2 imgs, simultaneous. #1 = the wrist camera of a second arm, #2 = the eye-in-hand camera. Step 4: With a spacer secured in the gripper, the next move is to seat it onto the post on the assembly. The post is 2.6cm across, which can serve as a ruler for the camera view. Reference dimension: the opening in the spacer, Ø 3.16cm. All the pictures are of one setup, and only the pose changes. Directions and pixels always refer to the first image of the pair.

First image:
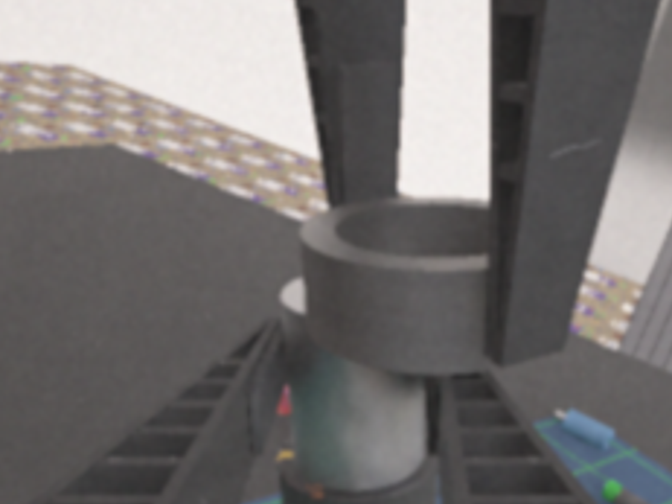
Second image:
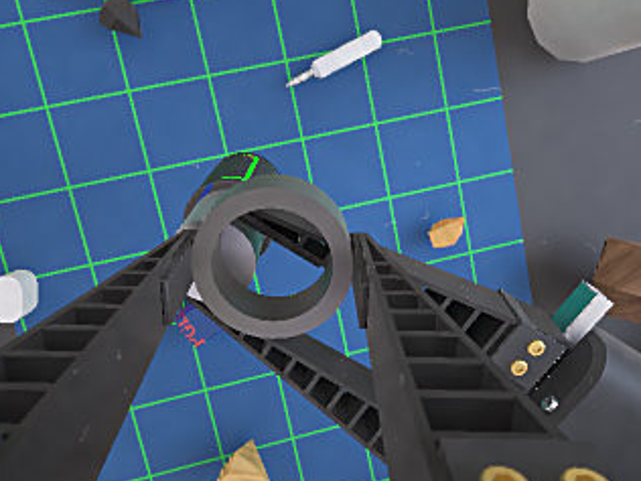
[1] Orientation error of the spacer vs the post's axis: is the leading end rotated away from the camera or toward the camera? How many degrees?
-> 0 degrees
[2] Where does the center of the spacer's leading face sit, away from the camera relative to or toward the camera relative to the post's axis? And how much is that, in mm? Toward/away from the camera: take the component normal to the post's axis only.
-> Toward, 14 mm
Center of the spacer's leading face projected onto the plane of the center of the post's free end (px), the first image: (433, 320)

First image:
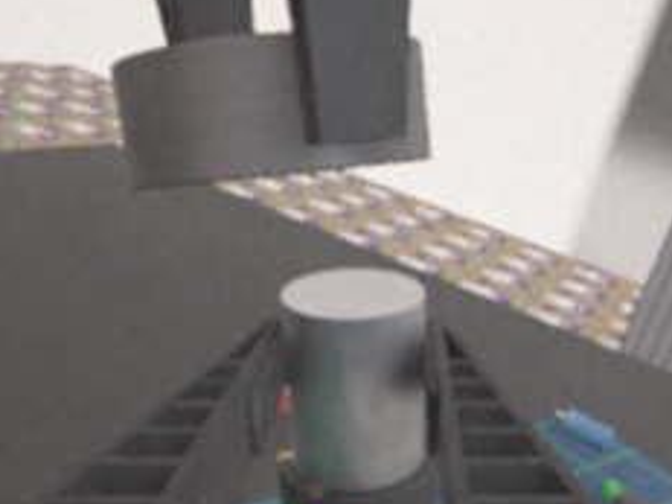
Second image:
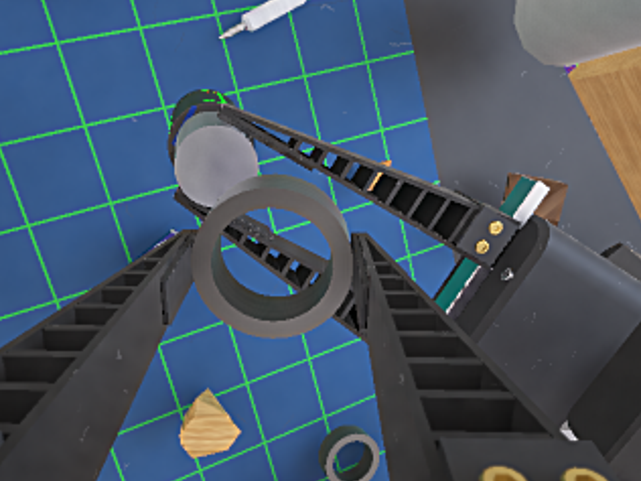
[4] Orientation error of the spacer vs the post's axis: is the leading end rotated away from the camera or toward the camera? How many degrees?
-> Toward, 12 degrees
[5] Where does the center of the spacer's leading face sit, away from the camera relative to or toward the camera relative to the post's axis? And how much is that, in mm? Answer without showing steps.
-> Toward, 20 mm
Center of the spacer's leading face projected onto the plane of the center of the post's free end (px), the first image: (296, 339)

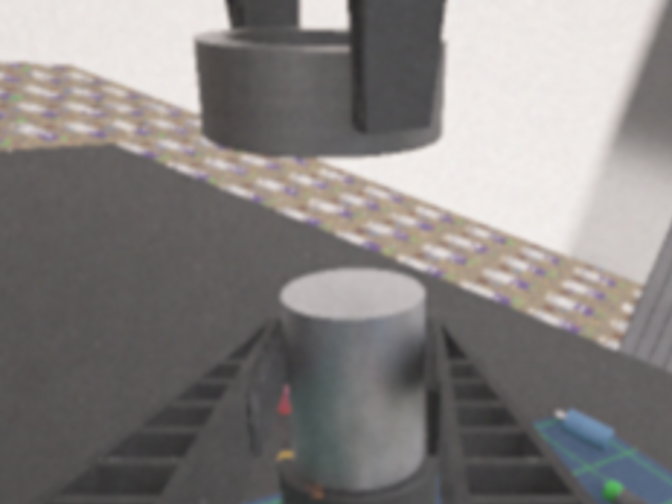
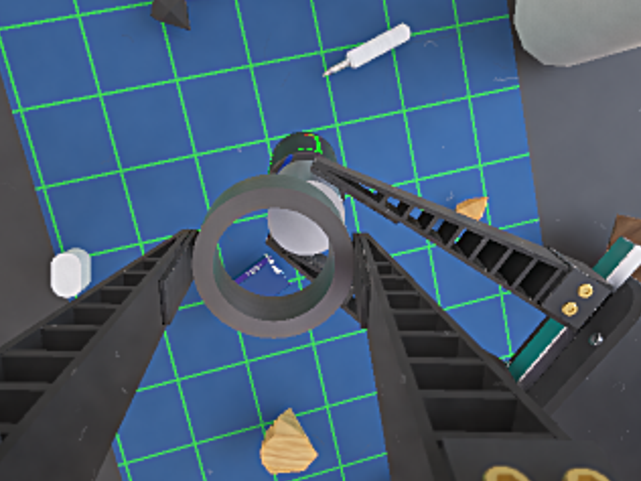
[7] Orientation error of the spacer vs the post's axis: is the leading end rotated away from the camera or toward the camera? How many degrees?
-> Away, 2 degrees
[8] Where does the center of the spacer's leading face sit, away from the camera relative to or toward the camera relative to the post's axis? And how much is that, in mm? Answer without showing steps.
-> Away, 9 mm
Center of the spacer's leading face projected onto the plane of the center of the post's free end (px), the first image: (330, 277)

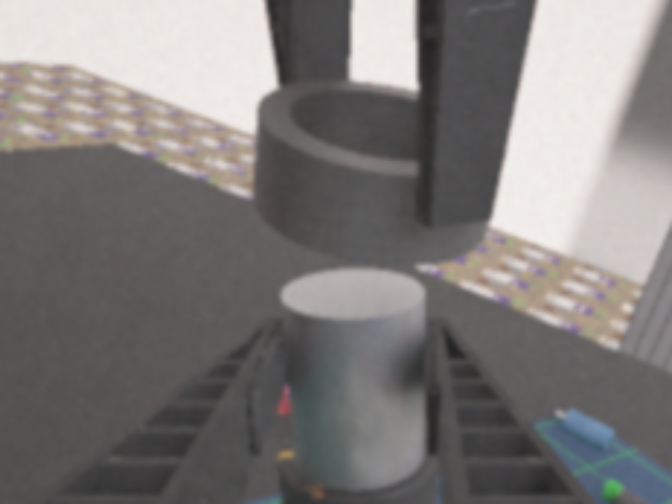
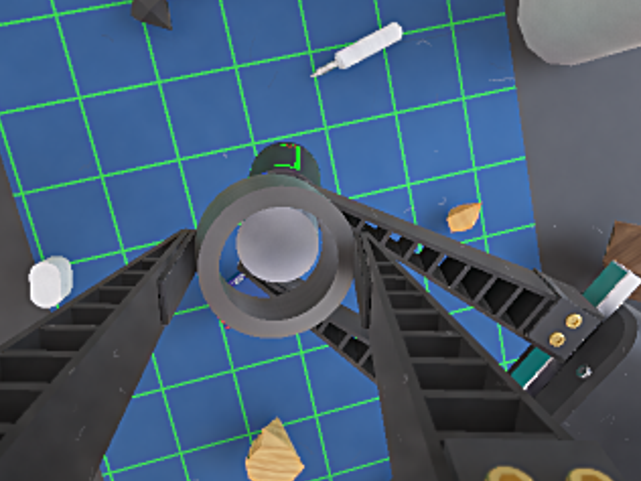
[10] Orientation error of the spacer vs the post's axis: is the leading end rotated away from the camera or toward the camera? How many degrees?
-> Away, 12 degrees
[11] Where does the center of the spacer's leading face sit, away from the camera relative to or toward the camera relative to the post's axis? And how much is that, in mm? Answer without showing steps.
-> Away, 4 mm
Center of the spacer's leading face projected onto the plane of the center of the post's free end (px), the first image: (373, 284)

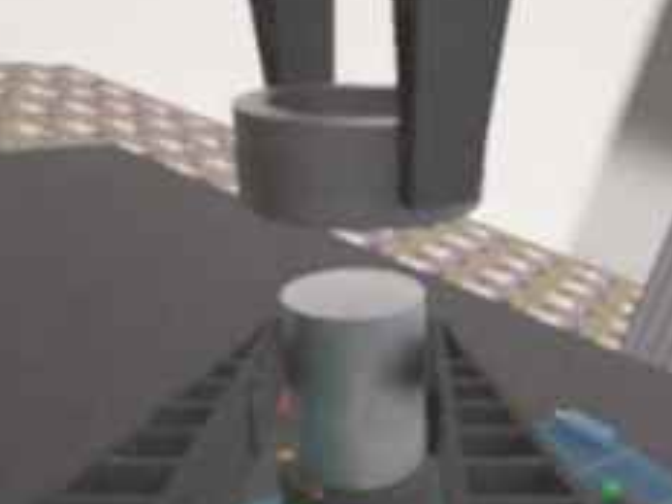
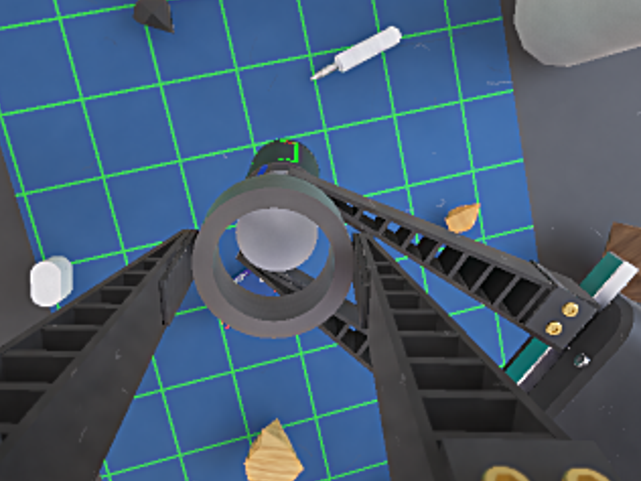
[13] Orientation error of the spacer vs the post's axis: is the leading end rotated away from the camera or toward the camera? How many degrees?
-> Away, 2 degrees
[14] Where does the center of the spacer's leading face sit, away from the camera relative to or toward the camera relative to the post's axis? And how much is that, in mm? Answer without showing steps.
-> Away, 1 mm
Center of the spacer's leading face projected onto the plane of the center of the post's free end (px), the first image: (364, 290)

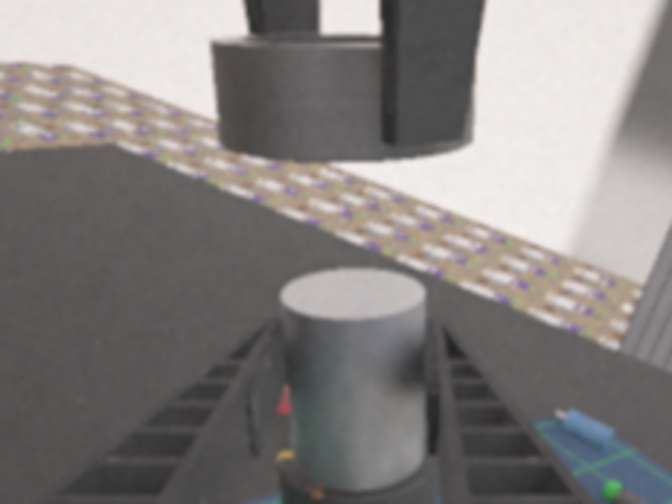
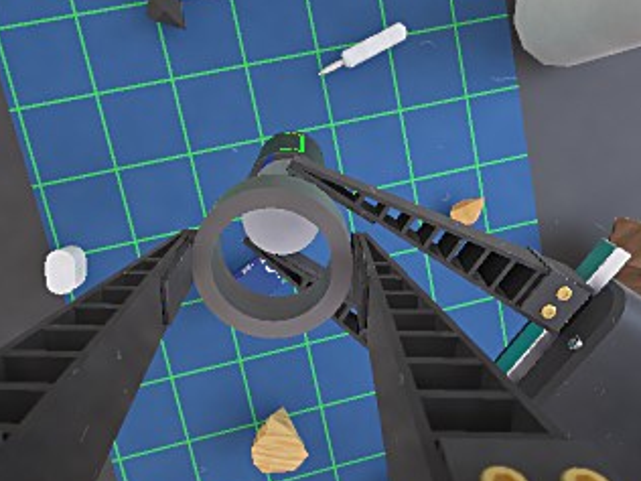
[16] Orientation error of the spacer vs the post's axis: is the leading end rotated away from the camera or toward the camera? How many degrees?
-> 0 degrees
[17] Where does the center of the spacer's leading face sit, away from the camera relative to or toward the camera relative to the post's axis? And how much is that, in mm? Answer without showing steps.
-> 0 mm
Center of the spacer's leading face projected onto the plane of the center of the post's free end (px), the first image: (352, 292)
